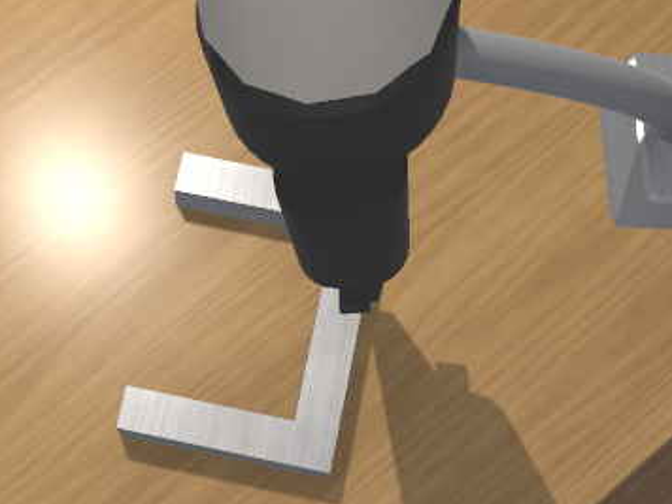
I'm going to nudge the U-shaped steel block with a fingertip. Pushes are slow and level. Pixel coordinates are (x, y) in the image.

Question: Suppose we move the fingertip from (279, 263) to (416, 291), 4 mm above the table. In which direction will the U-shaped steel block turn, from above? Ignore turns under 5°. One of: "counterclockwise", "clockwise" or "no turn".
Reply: clockwise

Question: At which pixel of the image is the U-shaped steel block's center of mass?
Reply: (280, 318)

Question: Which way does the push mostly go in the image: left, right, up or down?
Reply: right
